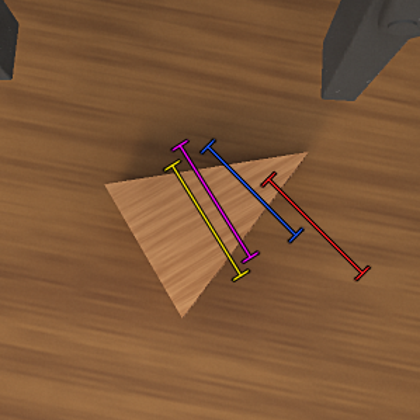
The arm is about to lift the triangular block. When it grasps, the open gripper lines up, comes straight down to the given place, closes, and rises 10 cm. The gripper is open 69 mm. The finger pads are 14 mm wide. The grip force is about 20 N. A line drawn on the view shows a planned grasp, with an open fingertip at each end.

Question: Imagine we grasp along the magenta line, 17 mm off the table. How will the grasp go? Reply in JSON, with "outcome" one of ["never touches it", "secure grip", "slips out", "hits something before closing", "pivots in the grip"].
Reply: {"outcome": "secure grip"}
